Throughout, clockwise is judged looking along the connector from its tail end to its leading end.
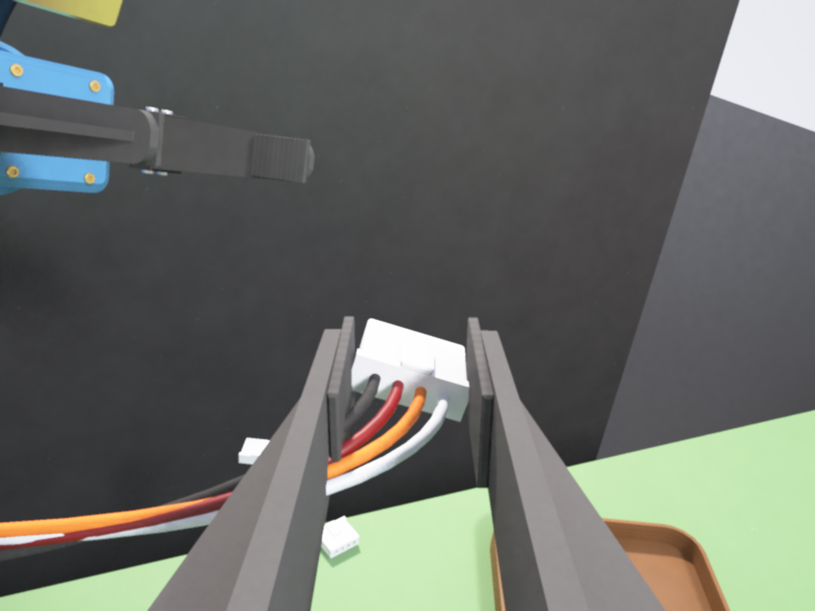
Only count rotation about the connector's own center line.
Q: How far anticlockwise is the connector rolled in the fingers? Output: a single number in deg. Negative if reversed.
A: -16.9
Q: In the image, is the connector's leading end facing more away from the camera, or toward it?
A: away
